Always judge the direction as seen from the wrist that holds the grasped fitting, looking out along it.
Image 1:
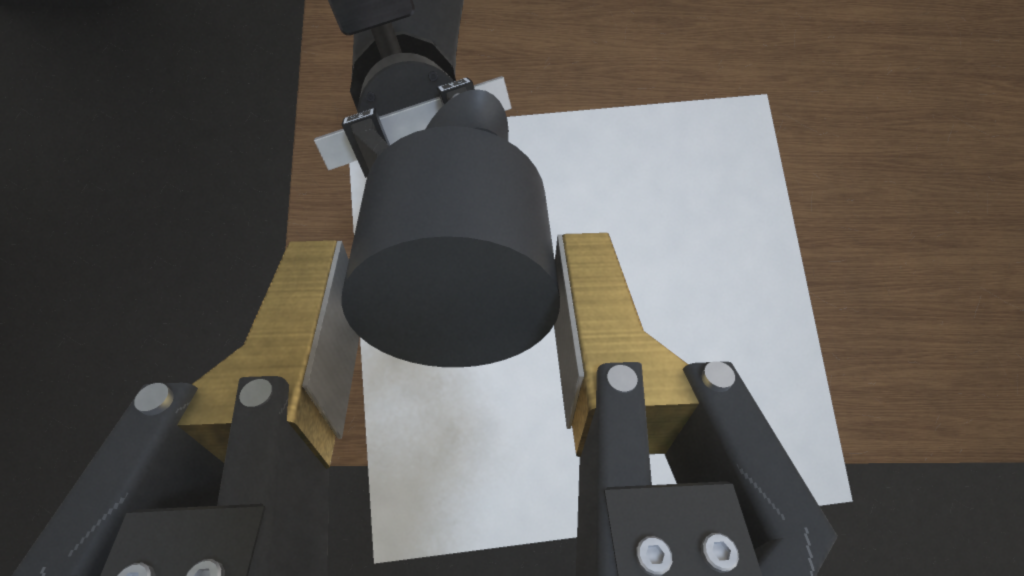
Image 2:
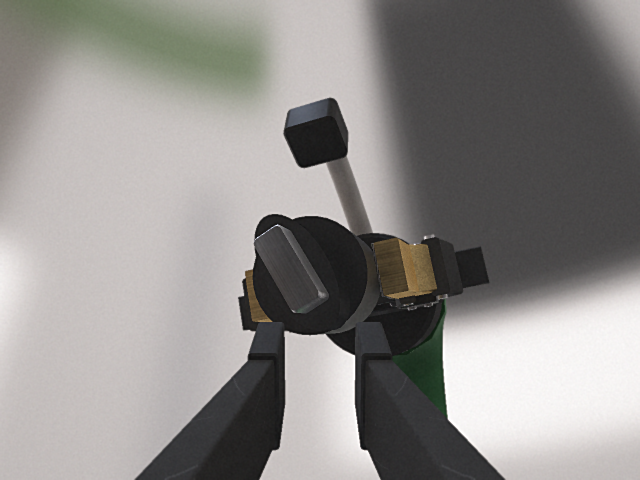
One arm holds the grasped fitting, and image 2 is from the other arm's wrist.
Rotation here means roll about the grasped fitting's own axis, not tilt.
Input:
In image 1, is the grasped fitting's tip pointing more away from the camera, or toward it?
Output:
away
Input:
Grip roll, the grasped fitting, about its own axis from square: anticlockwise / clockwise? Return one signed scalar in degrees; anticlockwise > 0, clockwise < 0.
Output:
-21
